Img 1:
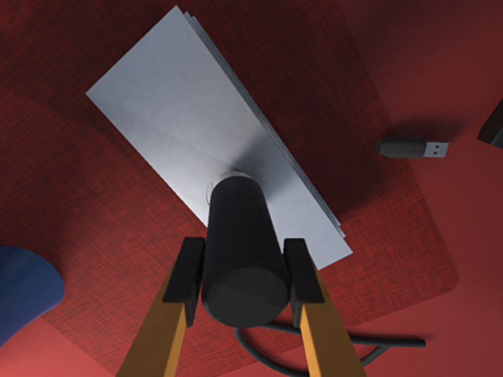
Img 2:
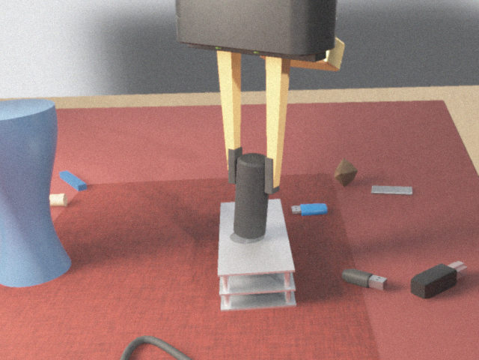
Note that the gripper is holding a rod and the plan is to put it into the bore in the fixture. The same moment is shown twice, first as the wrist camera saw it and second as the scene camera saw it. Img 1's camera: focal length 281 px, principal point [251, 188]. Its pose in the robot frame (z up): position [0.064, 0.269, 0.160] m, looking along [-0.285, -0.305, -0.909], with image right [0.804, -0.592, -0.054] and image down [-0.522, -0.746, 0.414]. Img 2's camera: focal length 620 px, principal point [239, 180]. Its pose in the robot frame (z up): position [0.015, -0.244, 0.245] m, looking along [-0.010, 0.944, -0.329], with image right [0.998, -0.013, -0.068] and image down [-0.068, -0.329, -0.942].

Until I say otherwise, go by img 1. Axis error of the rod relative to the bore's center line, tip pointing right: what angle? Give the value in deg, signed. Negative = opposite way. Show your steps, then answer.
Tip at [237, 199]
50 mm back along its center line: [243, 264]
If it were straight, that would be at [222, 265]
The difference has a component of 20.4 px right
At about 2.93 px/mm, that's 20.4 / 2.93 = 7.0 mm
Its tail end leans asin(7.0 / 50) = 8° that way, so its tip points left
Final answer: -8

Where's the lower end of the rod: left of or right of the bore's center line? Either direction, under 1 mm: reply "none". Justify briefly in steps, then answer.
Tip at [237, 199], bore at [234, 197]
Gap along the axis ≈ 3.6 mm
Pushed straight in, it lands at [237, 196]
Its miss has a component of 3.3 px right
Scale that way ≈ 1.95 px/mm
Offset = 3.3 / 1.95 = 1.7 mm
Final answer: Right

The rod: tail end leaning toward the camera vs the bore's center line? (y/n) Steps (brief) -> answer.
Tip at [237, 199]
50 mm back along its center line: [243, 264]
If it were straight, that would be at [222, 265]
The difference has a component of 4.8 px toward the camera
At about 2.33 px/mm, that's 4.8 / 2.33 = 2.1 mm
Its tail end leans asin(2.1 / 50) = 2° that way, so its tip points away from the camera
Final answer: Yes

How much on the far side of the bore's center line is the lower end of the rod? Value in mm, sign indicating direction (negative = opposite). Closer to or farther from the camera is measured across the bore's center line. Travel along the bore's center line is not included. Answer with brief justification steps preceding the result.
Img 1: tip at [237, 199], bore at [234, 197]
Img 2: tip at [249, 232], bore at [247, 236]
Let g be the gap along the axis, d the offset away from img 1's camera, and s the offset to the right in img 1
s ≈ 1.7 mm
In img 1 it looks 0.6 mm out along the axis: 0.46 g + 0.89 d - 0.01 s = 0.6
In img 2 it looks 3.1 mm out along the axis: 0.91 g - 0.27 d - 0.32 s = 3.1
Solving: g = 3.7 mm, d = -1.2 mm
Final answer: -1.2
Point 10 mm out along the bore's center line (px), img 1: [231, 206]
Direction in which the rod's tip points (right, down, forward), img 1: [-0.09, -0.41, 0.91]
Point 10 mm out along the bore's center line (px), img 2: [246, 225]
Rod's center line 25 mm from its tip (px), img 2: [251, 205]
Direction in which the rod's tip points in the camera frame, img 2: [-0.06, 0.91, 0.40]
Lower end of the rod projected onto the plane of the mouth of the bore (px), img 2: [249, 236]
